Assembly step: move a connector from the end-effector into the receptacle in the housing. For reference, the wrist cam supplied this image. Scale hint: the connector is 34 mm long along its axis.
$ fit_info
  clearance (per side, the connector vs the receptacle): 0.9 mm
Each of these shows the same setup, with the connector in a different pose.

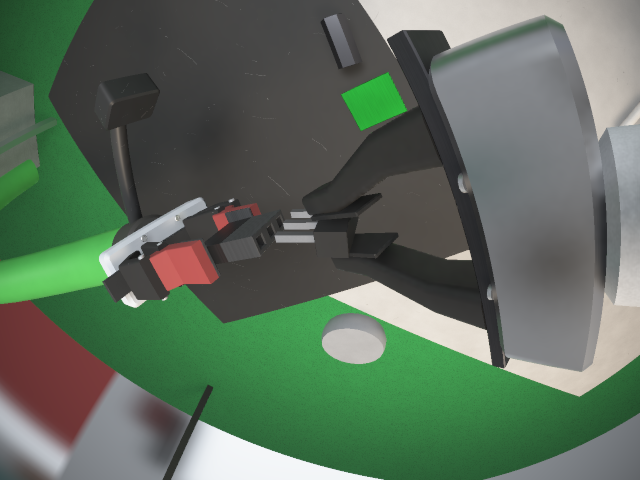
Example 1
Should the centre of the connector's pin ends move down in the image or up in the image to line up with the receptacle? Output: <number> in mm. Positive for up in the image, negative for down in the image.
-1.8

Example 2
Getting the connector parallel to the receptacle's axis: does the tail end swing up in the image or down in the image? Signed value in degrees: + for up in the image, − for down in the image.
+11.0

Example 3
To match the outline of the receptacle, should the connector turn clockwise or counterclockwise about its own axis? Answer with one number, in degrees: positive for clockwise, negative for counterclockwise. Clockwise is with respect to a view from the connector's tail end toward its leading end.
+5.3

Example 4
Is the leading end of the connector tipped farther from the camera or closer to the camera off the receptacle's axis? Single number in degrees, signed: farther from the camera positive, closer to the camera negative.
-7.3

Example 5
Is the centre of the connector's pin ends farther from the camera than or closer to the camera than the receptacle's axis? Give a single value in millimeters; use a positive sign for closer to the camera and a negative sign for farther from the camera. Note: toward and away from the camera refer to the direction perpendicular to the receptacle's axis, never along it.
+3.9

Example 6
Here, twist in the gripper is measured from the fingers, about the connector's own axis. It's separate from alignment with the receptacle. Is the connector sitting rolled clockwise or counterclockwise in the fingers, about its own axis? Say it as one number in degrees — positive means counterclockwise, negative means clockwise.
+6.3

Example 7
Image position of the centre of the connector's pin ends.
[284, 224]

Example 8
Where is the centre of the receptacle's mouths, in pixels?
[271, 231]

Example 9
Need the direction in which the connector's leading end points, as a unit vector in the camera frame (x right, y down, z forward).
[-0.97, -0.01, 0.26]

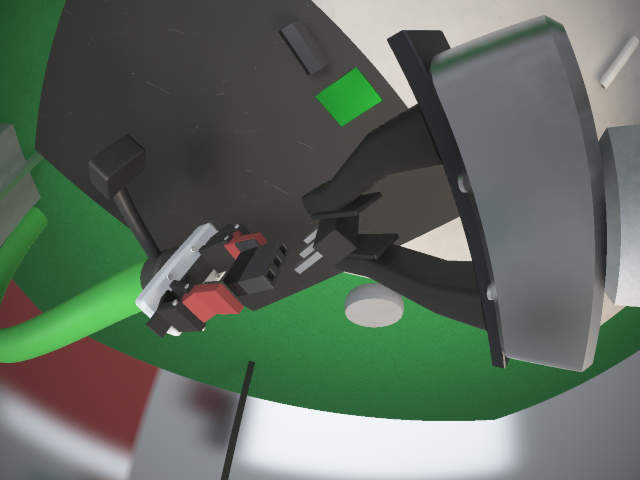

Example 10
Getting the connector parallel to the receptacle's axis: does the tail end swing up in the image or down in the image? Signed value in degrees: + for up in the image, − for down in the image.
-18.4

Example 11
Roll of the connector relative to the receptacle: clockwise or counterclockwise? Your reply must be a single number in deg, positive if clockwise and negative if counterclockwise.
-0.3

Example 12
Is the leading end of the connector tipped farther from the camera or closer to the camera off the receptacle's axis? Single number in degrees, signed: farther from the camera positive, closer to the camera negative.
+5.6

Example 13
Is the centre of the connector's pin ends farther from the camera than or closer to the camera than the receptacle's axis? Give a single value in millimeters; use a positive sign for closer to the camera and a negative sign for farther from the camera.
+16.4

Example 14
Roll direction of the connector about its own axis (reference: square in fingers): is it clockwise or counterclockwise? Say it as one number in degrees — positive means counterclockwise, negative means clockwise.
+11.8

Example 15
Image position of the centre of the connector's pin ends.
[302, 254]

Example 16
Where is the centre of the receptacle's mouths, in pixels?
[277, 261]

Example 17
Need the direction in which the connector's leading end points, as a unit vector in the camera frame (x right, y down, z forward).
[-0.66, 0.54, 0.52]

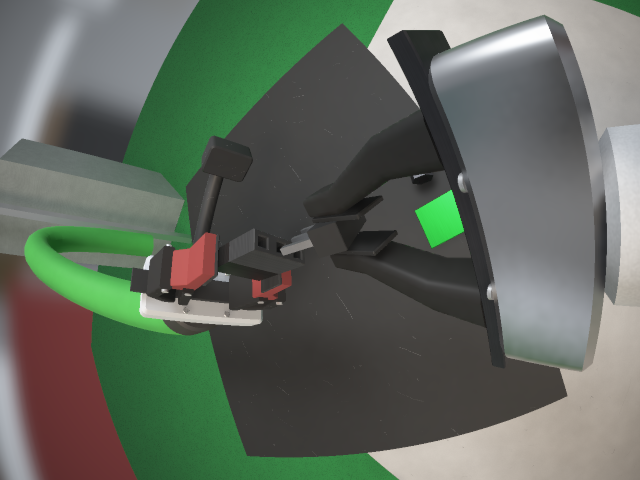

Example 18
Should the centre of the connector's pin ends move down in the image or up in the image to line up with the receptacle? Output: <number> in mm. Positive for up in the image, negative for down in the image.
-0.5

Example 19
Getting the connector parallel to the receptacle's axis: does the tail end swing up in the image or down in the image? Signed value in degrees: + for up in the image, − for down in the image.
+4.1

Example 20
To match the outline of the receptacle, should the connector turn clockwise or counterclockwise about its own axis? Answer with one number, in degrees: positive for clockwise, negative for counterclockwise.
+41.3

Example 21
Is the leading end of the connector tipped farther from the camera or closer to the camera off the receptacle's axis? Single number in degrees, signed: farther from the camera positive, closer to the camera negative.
-6.4

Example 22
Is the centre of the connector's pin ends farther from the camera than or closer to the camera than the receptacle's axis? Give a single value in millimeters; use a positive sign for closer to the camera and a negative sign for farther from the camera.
-6.7

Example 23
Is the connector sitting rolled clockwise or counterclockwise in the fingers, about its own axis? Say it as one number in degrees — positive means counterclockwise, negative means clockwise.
-4.8

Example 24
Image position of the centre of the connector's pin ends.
[293, 241]

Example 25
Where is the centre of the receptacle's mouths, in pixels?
[281, 247]

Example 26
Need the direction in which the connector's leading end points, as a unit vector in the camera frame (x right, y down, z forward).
[-0.84, 0.27, 0.47]

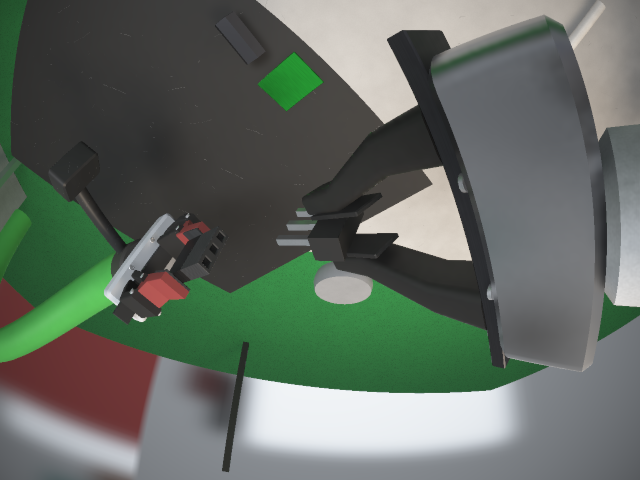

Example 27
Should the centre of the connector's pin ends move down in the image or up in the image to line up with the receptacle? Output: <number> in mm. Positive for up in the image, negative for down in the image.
+3.5

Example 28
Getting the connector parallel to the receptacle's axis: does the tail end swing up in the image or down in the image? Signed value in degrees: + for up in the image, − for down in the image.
+16.7

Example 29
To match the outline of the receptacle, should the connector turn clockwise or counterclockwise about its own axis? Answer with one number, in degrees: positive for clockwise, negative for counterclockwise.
-7.2

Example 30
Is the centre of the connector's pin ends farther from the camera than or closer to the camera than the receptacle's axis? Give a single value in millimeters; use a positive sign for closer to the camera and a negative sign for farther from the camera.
+7.3

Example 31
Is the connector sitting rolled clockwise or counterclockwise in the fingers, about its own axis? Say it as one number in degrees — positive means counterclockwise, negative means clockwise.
+9.7

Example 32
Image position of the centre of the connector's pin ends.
[288, 225]

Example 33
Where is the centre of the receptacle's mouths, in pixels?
[214, 248]

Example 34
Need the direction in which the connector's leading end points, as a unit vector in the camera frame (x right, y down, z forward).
[-0.91, -0.01, 0.42]

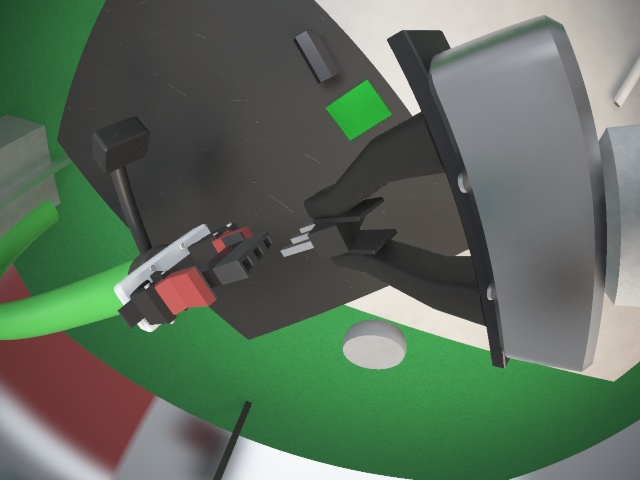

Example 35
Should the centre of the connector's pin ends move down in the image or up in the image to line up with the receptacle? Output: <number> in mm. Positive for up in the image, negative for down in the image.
0.0

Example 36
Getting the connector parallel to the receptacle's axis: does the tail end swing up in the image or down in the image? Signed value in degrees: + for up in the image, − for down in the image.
0.0

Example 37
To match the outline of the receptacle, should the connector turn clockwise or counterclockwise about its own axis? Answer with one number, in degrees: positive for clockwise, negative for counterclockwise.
0.0

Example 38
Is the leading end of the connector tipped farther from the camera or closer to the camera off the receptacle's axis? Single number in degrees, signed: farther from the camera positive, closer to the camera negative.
0.0

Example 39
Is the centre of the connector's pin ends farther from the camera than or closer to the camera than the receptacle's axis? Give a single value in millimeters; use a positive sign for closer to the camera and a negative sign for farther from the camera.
0.0

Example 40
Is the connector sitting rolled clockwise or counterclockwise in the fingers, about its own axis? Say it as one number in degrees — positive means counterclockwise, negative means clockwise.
0.0

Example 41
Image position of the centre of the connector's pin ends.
[293, 240]

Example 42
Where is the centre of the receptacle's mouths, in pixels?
[258, 252]

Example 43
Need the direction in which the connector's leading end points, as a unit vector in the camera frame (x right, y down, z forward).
[-0.84, 0.27, 0.47]

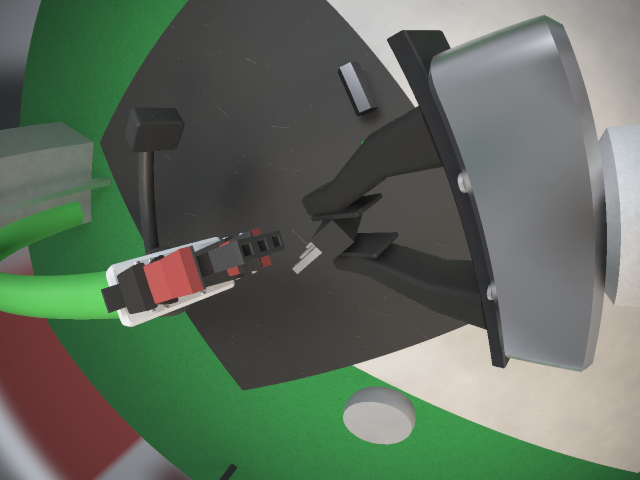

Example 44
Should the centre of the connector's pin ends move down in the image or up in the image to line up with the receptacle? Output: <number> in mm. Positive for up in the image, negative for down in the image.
+12.5

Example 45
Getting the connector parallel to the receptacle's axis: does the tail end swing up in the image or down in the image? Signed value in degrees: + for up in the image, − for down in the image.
-21.6

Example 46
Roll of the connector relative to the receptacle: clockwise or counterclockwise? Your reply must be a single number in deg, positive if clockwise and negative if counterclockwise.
-18.8

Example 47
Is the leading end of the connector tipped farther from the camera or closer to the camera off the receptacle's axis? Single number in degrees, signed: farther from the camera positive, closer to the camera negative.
+0.9

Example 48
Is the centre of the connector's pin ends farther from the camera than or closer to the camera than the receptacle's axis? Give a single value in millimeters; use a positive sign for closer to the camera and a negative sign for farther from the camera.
-14.5

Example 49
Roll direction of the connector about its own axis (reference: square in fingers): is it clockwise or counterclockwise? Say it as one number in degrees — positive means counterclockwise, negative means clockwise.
-1.2

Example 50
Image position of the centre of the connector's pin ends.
[302, 258]

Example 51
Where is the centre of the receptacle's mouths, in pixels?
[263, 245]

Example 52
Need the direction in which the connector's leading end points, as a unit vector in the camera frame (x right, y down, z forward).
[-0.66, 0.60, 0.45]

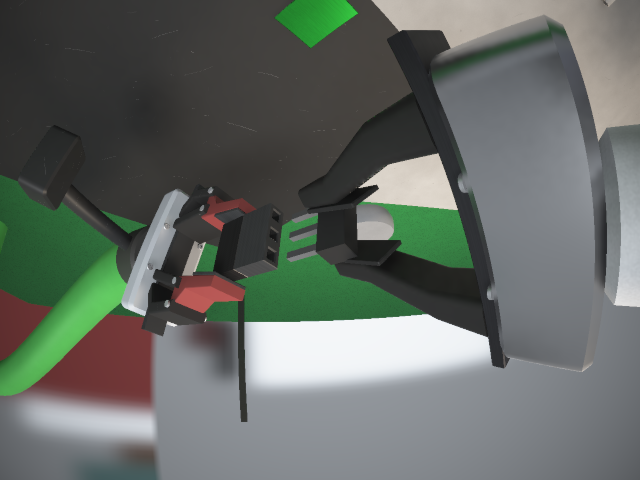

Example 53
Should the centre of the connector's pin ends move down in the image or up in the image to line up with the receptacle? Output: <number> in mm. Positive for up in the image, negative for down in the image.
+4.3

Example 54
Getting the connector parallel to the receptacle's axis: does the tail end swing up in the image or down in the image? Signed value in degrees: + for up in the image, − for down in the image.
+0.1

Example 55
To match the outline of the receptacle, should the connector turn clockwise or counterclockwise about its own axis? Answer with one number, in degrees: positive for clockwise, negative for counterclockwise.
-2.3

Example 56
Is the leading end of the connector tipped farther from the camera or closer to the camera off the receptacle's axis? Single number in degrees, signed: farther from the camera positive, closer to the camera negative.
-0.1

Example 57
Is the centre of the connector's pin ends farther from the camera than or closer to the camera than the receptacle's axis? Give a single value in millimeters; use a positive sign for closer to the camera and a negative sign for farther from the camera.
-3.1

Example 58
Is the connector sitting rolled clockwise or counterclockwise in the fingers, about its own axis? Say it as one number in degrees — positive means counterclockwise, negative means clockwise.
+30.9

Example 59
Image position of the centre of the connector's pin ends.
[291, 237]

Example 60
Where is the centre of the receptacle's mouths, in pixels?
[274, 234]

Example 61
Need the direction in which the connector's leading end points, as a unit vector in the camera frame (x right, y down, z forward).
[-0.84, 0.26, 0.47]

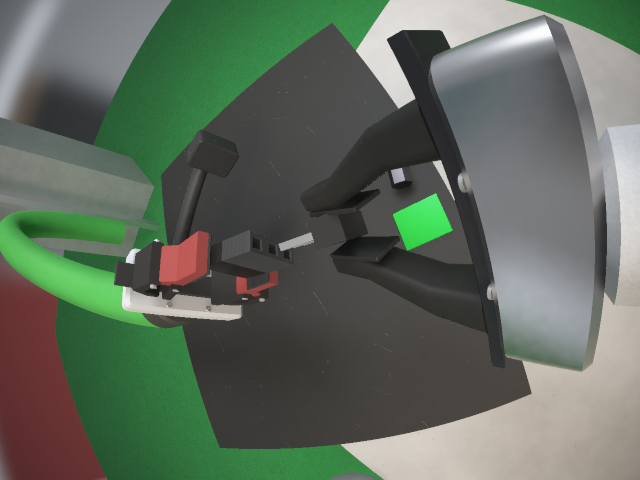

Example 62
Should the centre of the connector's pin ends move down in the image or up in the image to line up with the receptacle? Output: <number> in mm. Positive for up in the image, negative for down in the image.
+1.1

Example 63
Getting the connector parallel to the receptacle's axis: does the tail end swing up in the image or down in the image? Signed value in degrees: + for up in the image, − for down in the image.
-1.2

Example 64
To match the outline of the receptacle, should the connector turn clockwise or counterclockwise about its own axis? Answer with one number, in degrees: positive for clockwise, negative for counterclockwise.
+22.4

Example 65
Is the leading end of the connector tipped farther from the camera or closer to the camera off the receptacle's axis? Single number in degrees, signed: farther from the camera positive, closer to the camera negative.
-5.1

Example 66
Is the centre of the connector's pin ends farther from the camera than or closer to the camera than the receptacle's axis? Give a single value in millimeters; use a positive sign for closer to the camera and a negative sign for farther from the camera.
-2.5

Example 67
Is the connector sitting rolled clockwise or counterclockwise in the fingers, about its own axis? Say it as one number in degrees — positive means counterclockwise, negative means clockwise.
-21.9

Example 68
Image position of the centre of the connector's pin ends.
[293, 244]

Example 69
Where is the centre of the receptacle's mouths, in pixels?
[273, 248]

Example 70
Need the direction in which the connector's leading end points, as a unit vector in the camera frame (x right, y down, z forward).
[-0.87, 0.29, 0.41]
